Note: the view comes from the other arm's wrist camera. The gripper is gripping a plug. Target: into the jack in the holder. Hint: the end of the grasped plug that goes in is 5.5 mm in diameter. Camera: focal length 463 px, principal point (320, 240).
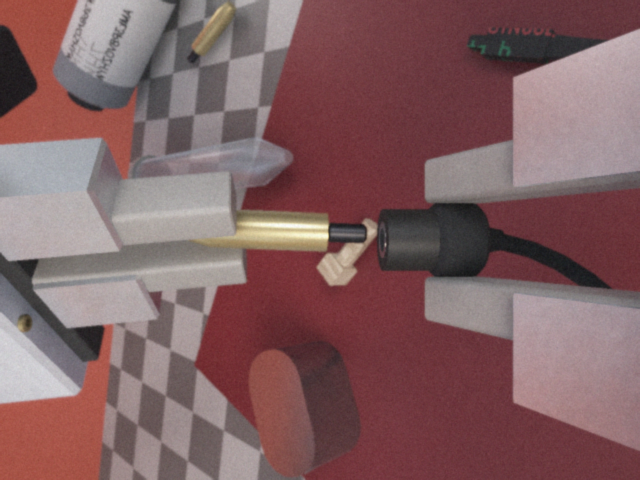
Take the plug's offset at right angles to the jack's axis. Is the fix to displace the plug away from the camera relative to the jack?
No
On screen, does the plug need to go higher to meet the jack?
No
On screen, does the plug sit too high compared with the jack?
Yes
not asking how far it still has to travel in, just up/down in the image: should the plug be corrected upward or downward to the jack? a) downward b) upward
a
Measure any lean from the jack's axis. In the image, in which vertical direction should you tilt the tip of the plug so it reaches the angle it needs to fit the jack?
Up
